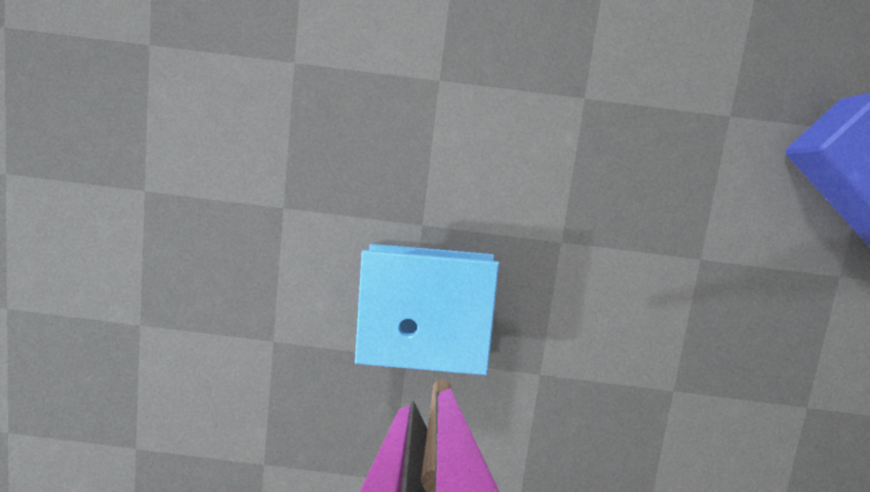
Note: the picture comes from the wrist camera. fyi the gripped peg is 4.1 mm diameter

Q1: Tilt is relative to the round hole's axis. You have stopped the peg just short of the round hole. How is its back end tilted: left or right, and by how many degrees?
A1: Left, 2.1°
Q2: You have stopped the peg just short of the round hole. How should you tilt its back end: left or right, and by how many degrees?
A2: Right, 2.1°
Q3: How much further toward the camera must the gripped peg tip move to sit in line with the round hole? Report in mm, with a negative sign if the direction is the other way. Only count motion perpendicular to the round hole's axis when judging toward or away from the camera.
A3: +8
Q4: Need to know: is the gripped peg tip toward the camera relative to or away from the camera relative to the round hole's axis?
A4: away
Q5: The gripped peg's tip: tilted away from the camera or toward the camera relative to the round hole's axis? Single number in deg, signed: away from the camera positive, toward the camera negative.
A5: -1.3
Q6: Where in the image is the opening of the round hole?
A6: (408, 328)
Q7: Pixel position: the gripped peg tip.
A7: (442, 387)
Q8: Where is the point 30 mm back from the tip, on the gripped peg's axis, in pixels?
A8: (434, 476)
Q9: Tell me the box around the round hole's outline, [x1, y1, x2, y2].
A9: [398, 318, 417, 337]
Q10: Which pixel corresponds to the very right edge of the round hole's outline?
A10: (417, 329)
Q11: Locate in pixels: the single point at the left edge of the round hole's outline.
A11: (398, 327)
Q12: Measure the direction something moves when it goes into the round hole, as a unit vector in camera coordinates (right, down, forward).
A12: [0.02, -0.13, 0.99]
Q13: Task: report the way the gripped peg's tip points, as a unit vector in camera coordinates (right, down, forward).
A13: [0.06, -0.15, 0.99]
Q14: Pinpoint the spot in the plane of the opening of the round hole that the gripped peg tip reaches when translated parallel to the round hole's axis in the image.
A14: (442, 360)
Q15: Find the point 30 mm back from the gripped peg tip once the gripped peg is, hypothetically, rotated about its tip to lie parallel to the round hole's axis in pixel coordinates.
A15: (442, 473)
